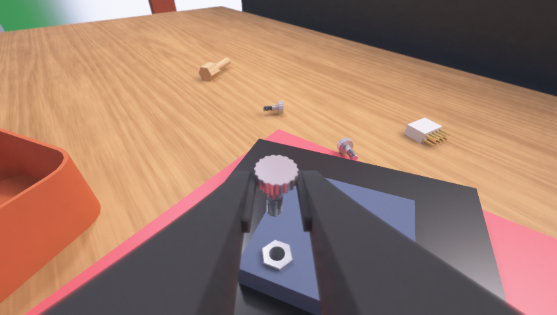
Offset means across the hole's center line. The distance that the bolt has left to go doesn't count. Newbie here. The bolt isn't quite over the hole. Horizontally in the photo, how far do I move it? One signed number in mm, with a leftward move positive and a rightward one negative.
-1 mm
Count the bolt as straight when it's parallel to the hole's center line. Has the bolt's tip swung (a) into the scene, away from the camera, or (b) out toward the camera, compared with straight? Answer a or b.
a
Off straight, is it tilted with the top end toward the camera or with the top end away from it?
Top toward
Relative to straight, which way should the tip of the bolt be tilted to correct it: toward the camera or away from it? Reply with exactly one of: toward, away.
toward
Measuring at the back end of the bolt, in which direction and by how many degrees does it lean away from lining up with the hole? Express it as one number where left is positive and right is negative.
-2°
